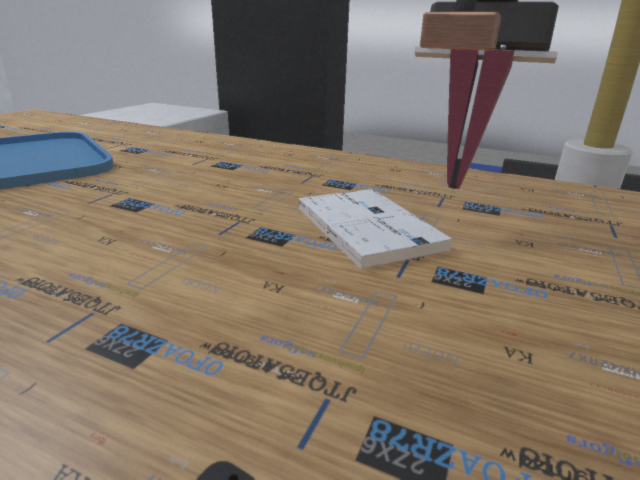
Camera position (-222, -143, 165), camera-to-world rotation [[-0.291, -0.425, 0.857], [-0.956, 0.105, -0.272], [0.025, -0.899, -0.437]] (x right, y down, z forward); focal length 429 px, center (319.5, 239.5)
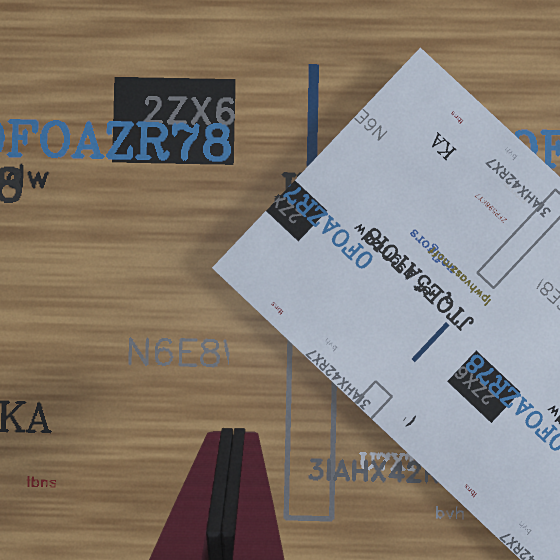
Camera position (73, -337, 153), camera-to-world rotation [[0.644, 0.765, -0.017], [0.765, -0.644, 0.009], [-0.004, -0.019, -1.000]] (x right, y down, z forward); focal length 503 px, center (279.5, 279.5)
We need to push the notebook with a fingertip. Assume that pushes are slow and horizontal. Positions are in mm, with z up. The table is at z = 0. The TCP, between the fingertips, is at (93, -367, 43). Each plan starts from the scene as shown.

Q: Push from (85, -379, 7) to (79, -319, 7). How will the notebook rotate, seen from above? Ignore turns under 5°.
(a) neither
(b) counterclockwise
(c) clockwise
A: c

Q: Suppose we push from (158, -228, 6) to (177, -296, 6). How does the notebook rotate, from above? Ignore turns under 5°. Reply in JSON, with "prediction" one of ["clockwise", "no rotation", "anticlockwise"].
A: {"prediction": "clockwise"}

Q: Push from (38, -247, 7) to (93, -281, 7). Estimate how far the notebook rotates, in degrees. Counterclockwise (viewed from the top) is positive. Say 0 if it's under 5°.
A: 19
